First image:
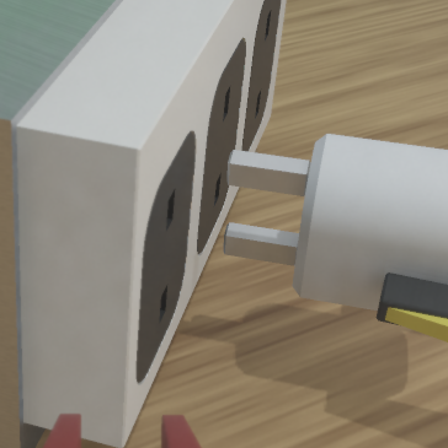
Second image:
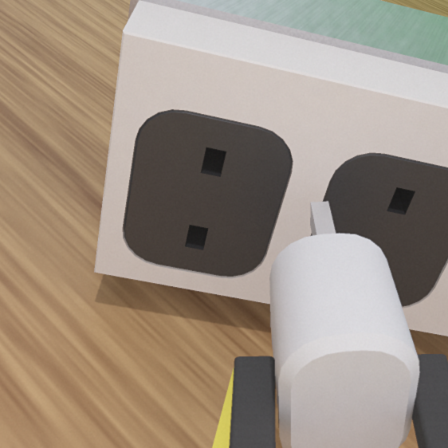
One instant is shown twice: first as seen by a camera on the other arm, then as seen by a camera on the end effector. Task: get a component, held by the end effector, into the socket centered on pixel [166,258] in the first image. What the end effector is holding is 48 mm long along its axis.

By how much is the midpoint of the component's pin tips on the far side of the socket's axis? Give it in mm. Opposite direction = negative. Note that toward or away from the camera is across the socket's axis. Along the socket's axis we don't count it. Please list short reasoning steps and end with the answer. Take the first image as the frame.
The first image: tip at [226, 204], socket at [166, 258]
The second image: tip at [317, 249], socket at [204, 201]
Let g be the gap along the axis, d the offset away from the first image's camera, and s the offset downward in the first image
s ≈ -13.1 mm
In the first image it looks 9.9 mm out along the axis: 0.98 g + 0.19 d + 0.01 s = 9.9
In the second image it looks 28.2 mm across the axis (right is positive): 0.79 d - 0.62 s = 28.2
Solving: g = 5.3 mm, d = 25.4 mm
=> +25.4

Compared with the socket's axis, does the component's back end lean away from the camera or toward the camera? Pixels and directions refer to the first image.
Away

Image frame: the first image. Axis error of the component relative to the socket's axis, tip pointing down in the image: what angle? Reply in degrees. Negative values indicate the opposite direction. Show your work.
Tip at [226, 204]
30 mm back along its center line: [372, 226]
If it were straight, that would be at [371, 232]
The difference has a component of 6.4 px up in the image
At about 4.9 px/mm, that's 6.4 / 4.9 = 1.3 mm
Its back end leans asin(1.3 / 30) = 2° that way, so its tip points down in the image
=> +2

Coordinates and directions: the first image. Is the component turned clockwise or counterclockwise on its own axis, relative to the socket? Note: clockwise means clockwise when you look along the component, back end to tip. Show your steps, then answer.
Across its tip, its midline runs from [224, 210] to [228, 197]
Matched to the socket, that would run from [225, 208] to [228, 199]
So it's rolled about 15° counterclockwise
=> Counterclockwise
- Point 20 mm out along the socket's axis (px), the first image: [271, 281]
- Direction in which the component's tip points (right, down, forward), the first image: [-0.96, -0.16, 0.23]
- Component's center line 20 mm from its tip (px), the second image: [328, 308]
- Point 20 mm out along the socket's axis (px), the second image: [196, 254]
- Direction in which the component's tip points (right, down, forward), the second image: [-0.06, -0.57, 0.82]
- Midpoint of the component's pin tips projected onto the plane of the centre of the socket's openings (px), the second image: [316, 236]
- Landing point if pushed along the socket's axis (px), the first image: [202, 199]

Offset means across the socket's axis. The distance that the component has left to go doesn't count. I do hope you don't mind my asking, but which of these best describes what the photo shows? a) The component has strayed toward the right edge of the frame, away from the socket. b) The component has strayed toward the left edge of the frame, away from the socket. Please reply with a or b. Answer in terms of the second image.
a
